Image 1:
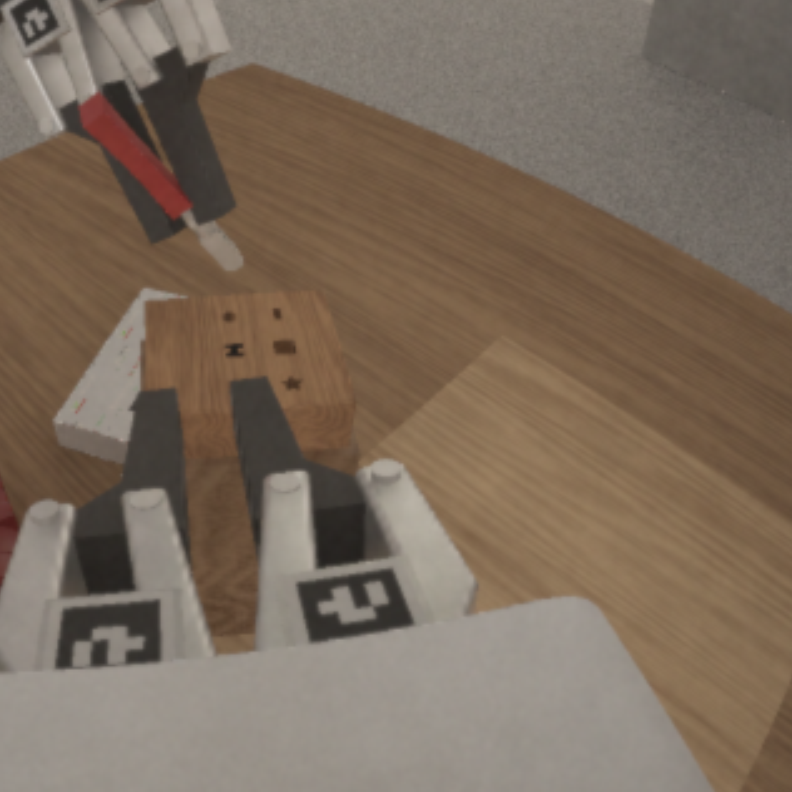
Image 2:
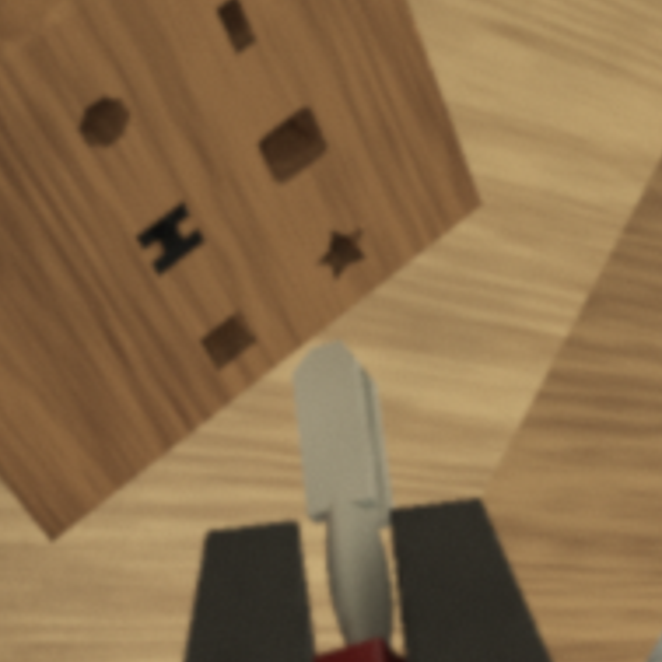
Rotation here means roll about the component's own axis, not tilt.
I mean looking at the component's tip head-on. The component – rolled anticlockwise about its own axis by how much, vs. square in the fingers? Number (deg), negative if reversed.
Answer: -20
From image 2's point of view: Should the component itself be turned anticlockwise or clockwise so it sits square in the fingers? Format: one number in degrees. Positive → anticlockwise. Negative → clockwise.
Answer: -20
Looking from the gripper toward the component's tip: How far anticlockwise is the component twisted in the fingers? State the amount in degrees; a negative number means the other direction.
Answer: 20
